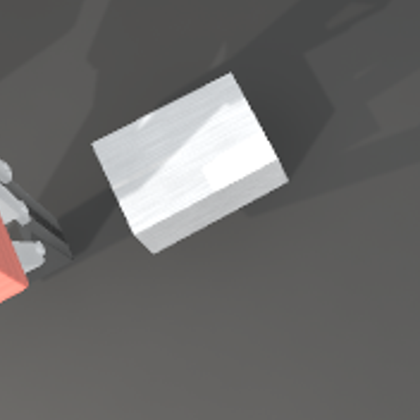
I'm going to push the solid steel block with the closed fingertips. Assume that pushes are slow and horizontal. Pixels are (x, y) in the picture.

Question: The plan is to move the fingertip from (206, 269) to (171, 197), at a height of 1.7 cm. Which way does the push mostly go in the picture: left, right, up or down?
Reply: up

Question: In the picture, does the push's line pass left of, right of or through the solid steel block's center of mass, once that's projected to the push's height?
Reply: Left of it

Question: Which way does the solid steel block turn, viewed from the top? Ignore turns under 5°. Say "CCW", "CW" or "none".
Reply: CW
